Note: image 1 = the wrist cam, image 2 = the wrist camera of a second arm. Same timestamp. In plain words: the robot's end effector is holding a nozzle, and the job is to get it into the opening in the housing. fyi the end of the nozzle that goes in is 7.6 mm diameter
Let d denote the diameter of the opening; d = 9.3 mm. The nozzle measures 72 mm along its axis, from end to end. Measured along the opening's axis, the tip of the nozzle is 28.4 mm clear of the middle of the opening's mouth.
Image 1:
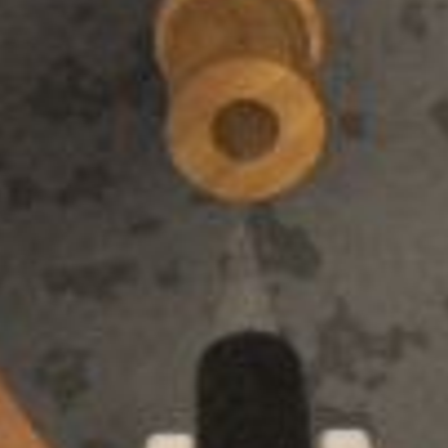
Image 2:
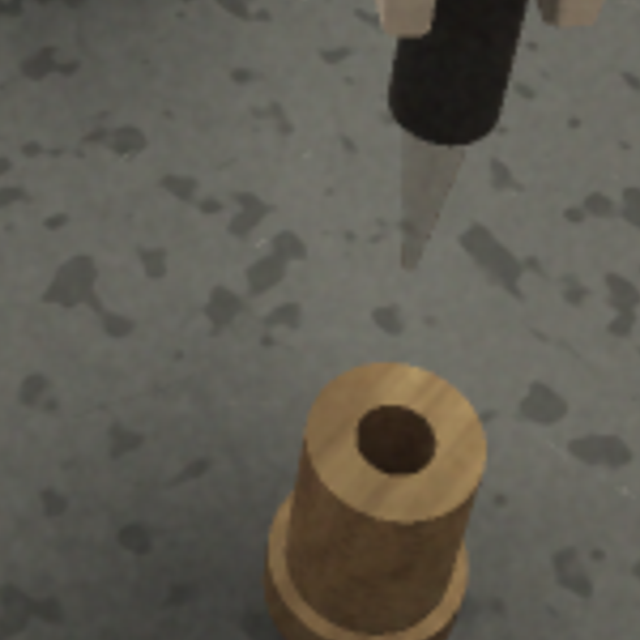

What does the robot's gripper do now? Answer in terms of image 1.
Move the nozzle 1.4 mm right and 3.7 mm farther from the camera. Then push it straight in.
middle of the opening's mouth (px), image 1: [245, 130]
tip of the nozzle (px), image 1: [241, 227]
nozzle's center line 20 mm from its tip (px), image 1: [247, 338]
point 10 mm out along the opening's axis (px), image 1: [248, 170]
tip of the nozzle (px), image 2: [409, 264]
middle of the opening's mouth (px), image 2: [395, 439]
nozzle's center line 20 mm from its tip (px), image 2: [435, 143]
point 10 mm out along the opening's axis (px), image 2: [407, 390]
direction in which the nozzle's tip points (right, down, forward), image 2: [-0.05, 0.72, 0.69]
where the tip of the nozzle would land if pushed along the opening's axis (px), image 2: [375, 413]
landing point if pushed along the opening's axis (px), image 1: [232, 105]
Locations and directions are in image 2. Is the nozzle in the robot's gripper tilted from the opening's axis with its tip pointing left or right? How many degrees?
0 degrees
